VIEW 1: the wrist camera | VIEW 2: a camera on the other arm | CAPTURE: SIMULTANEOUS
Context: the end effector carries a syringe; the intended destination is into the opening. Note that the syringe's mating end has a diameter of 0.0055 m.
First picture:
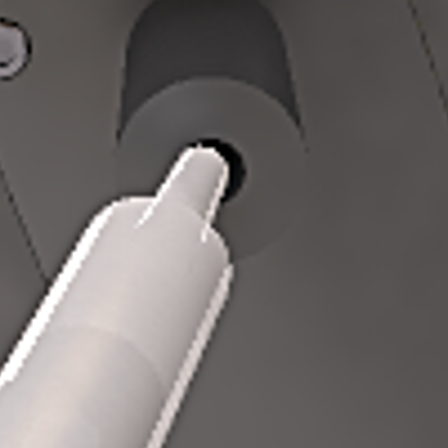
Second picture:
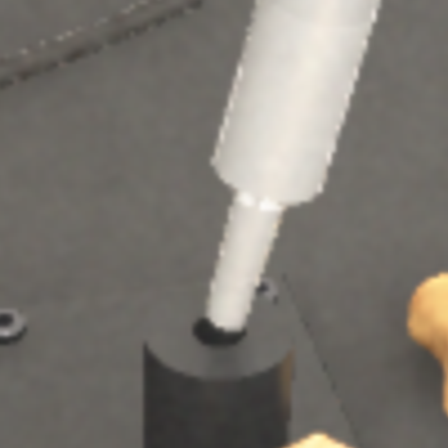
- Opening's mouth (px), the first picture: [211, 172]
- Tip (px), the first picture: [203, 170]
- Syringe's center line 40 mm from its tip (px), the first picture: [85, 401]
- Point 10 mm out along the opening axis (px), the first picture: [212, 209]
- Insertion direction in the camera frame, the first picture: [0.17, -0.32, 0.93]
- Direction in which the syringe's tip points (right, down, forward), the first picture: [0.37, -0.41, 0.84]
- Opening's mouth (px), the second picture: [219, 331]
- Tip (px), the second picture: [224, 317]
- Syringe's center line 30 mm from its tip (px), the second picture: [294, 81]
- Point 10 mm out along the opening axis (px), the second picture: [221, 258]
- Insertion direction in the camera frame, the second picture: [-0.05, 0.78, 0.62]
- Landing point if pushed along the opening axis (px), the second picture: [224, 337]
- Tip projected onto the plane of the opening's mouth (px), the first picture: [203, 160]
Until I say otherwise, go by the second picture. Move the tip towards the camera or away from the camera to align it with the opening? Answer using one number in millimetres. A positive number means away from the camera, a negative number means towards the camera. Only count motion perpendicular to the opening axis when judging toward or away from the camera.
1
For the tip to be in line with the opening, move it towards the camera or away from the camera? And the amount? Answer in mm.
Away, 1 mm
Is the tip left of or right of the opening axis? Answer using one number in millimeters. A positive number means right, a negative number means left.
1
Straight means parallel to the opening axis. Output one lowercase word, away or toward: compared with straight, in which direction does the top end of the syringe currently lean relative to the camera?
away
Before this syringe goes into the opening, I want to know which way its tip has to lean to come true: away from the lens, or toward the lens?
Away from the lens
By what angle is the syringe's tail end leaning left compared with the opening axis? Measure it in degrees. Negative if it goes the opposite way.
-12
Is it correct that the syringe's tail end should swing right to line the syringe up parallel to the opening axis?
No
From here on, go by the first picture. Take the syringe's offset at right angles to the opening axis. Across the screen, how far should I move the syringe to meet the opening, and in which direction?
1 mm to the right
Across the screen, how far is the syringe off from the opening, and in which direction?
1 mm to the left
